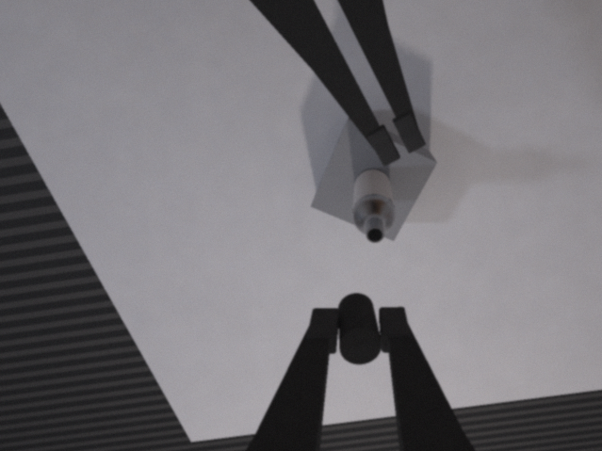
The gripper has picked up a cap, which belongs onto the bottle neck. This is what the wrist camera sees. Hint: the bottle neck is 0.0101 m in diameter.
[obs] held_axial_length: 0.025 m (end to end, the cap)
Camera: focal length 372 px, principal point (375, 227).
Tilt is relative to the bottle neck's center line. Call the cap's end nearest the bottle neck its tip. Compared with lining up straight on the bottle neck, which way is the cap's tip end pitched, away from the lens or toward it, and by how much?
Away from the lens, 8°
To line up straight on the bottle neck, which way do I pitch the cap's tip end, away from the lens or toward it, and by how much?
Toward the lens, 8°
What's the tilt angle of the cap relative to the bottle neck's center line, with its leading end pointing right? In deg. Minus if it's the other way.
-5
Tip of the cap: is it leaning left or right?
Left.
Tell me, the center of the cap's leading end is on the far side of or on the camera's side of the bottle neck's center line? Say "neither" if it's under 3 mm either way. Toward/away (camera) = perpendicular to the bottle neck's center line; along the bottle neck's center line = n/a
neither
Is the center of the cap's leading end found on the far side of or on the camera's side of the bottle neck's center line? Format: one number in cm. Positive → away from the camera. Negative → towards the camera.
0.16
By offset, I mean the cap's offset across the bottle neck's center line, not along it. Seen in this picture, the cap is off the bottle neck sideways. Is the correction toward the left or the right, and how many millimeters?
Toward the right, 9.1 mm
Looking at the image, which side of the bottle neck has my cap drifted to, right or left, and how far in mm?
Left, 9.1 mm
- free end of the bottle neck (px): (375, 235)
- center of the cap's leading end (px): (355, 308)
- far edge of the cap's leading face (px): (356, 324)
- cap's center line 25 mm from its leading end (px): (360, 346)
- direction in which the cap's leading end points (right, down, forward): [-0.12, -0.30, 0.95]
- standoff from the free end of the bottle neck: 6.22 cm
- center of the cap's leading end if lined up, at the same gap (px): (378, 305)
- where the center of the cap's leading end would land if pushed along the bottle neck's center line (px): (358, 237)
